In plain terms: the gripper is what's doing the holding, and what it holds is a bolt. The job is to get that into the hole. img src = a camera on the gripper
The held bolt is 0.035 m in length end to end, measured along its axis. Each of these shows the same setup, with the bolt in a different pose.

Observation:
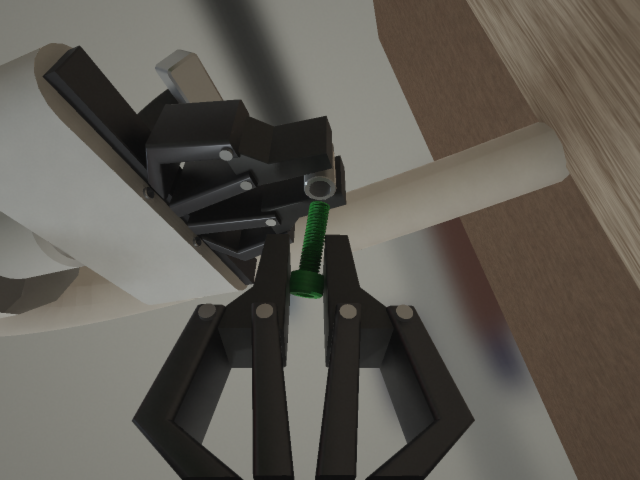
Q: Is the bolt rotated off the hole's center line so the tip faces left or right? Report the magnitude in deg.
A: Right, 9.6 deg
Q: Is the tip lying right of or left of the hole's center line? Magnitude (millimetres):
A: Left, 0.2 mm
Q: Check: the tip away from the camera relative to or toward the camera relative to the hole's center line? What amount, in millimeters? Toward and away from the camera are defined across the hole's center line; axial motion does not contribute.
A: Away, 2.1 mm
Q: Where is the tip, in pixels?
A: (319, 205)
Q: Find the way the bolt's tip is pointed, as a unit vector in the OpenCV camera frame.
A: [0.15, -0.94, 0.30]

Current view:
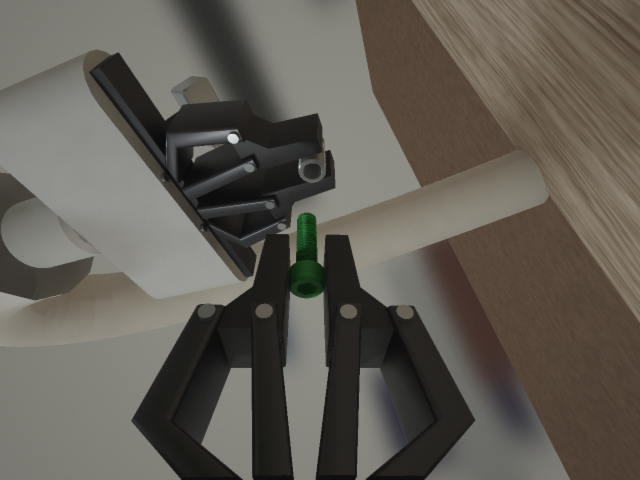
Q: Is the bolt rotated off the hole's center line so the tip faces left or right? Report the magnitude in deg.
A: Left, 0.5 deg
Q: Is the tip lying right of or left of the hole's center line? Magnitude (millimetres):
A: Left, 2.3 mm
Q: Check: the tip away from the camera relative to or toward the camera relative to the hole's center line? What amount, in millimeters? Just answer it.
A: Away, 4.1 mm
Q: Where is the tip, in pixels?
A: (306, 219)
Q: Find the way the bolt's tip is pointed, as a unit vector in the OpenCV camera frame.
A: [-0.02, -0.72, 0.70]

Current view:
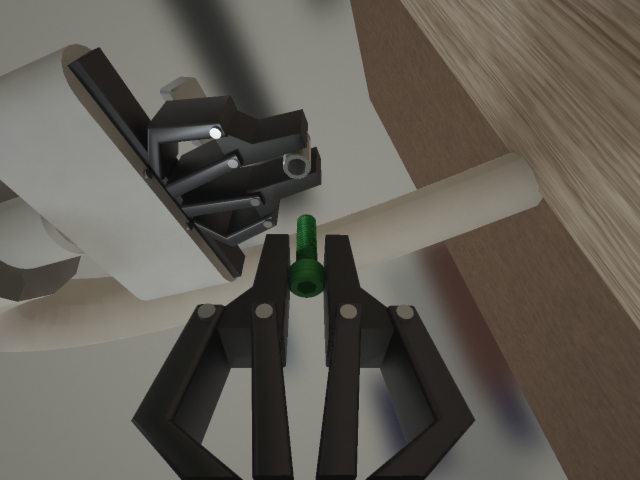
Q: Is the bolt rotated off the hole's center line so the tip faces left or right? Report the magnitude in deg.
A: Left, 0.3 deg
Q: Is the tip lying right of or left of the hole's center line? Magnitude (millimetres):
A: Right, 4.6 mm
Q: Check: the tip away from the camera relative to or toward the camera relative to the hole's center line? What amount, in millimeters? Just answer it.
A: Away, 7.9 mm
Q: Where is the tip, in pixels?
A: (306, 221)
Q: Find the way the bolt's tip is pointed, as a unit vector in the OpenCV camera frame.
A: [-0.02, -0.68, 0.73]

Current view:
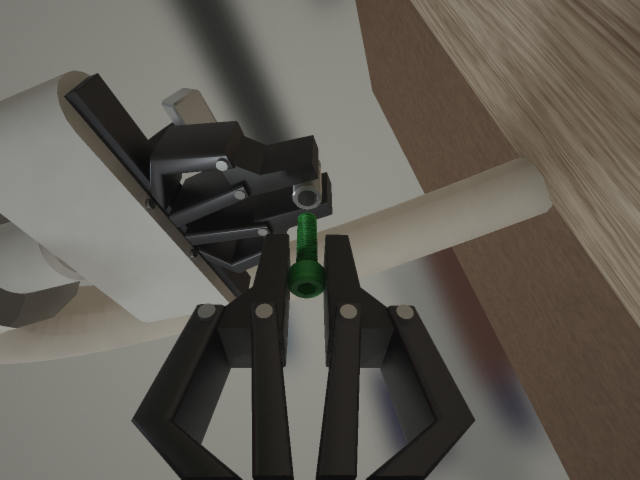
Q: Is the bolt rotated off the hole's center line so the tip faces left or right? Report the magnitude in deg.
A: Left, 0.2 deg
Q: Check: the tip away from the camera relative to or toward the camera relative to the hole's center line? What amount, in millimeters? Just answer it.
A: Away, 1.7 mm
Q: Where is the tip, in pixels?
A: (307, 219)
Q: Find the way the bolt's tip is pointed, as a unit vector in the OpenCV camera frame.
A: [-0.01, -0.72, 0.70]

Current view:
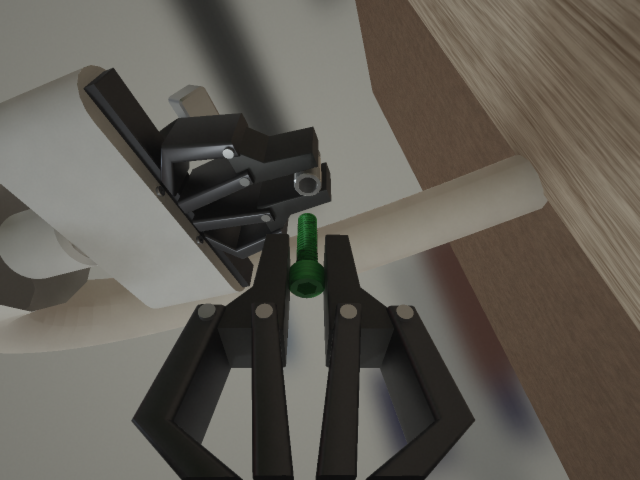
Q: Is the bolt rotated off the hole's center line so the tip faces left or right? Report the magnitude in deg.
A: 0.0 deg
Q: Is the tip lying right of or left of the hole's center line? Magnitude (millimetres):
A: 0.0 mm
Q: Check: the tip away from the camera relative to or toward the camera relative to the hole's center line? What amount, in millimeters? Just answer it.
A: 0.0 mm
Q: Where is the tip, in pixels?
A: (307, 219)
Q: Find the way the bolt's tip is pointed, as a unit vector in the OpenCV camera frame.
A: [-0.01, -0.71, 0.70]

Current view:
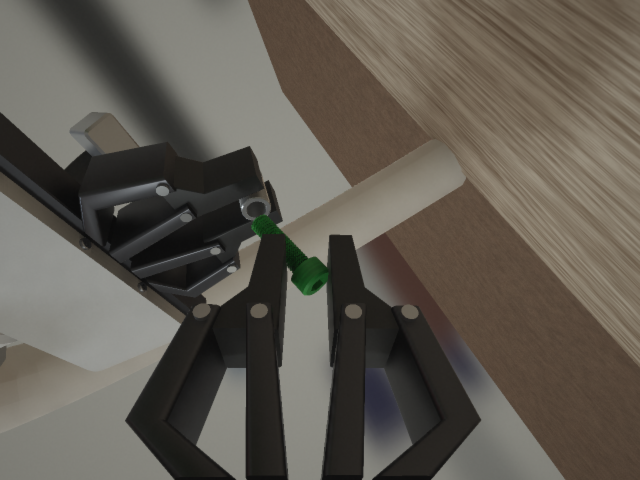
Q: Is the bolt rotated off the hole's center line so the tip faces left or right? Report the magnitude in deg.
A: Left, 25.0 deg
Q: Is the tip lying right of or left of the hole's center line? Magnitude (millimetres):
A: 0.0 mm
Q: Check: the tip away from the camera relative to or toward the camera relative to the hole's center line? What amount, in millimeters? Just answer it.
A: Toward, 4.6 mm
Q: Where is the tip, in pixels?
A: (259, 222)
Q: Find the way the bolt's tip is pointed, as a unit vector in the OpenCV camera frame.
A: [-0.65, -0.64, 0.40]

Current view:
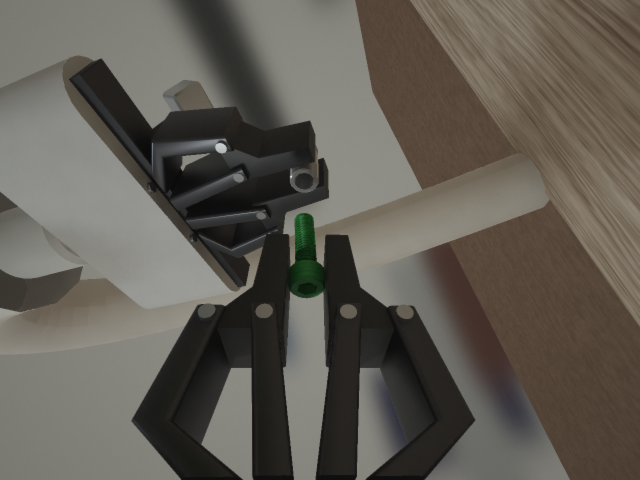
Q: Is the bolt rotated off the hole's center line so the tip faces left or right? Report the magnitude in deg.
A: Left, 2.5 deg
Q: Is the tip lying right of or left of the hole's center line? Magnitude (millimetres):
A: Right, 0.3 mm
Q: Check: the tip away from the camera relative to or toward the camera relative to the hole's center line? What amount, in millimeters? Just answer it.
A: Away, 4.5 mm
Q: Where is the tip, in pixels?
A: (304, 219)
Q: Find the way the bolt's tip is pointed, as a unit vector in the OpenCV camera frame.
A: [-0.05, -0.71, 0.70]

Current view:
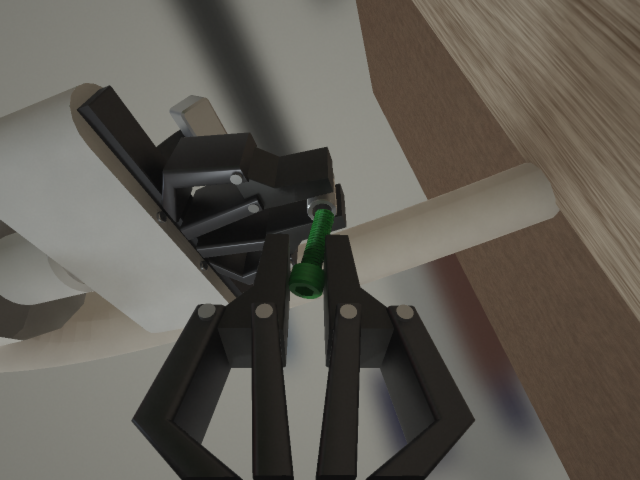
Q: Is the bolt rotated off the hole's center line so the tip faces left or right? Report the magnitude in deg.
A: Right, 13.5 deg
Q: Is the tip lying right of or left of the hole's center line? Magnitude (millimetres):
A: Right, 1.1 mm
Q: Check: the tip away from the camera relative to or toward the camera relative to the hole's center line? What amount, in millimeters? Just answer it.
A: Toward, 3.2 mm
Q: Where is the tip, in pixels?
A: (325, 215)
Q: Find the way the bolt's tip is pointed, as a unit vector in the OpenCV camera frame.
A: [0.22, -0.79, 0.57]
